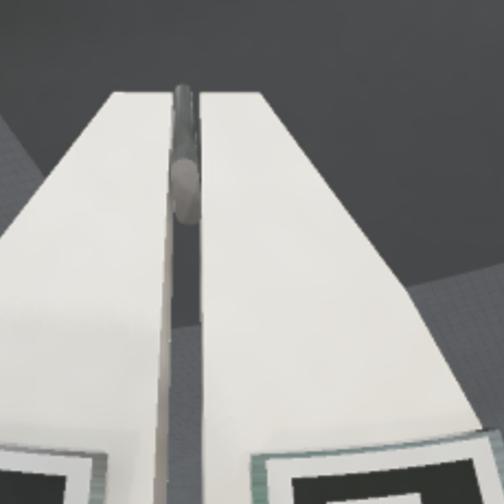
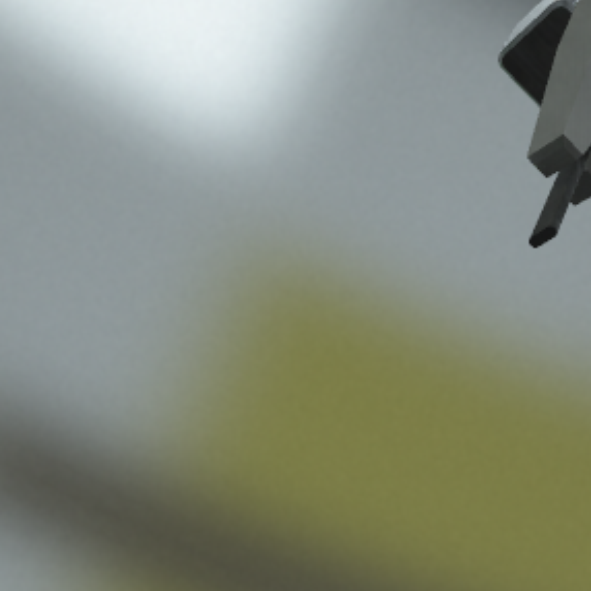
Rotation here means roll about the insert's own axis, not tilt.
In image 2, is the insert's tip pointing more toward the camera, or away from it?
toward
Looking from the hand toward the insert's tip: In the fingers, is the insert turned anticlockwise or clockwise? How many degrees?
6 deg anticlockwise
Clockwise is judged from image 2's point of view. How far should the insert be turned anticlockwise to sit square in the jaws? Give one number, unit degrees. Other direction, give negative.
6
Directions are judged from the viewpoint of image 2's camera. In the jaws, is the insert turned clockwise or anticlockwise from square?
clockwise
